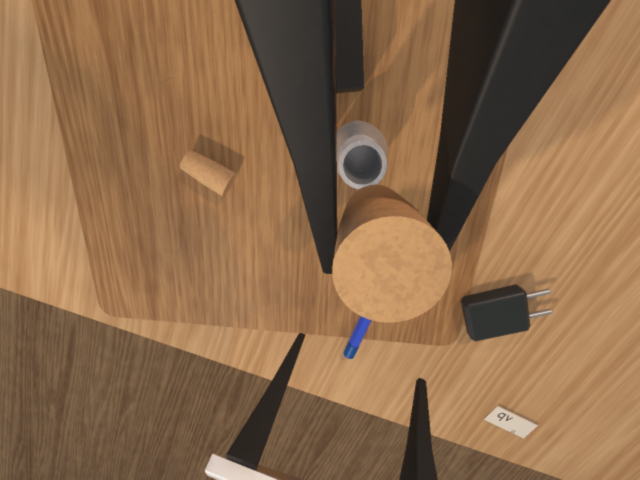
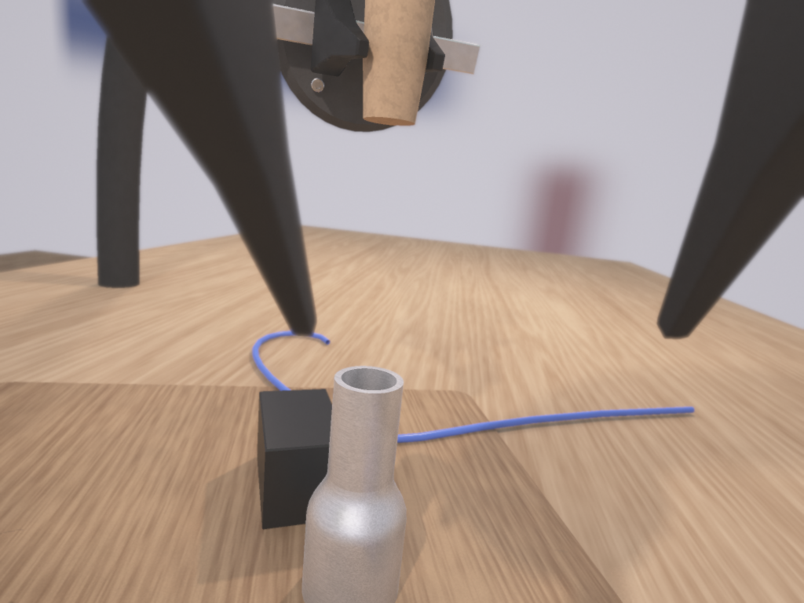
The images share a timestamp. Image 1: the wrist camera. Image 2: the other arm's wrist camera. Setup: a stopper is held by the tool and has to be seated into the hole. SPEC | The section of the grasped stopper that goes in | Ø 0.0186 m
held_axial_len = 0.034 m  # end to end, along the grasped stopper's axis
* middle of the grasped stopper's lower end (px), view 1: (374, 214)
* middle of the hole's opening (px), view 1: (362, 165)
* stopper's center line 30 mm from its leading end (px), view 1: (388, 261)
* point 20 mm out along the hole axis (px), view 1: (364, 172)
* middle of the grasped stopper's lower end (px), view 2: (389, 121)
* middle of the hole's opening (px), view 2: (369, 378)
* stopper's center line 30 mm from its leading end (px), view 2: (399, 9)
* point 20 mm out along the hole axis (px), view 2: (374, 321)
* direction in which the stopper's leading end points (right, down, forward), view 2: [-0.10, 0.97, 0.22]
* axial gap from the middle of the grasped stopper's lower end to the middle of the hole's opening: 82.0 mm
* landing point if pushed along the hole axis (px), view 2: (366, 379)
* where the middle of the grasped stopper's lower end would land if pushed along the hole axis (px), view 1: (360, 166)

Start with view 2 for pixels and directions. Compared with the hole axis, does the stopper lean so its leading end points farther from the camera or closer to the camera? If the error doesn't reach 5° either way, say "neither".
neither

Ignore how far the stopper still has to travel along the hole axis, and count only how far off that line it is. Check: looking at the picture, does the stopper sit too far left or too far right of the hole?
Too far left

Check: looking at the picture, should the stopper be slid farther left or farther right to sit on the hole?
Farther right
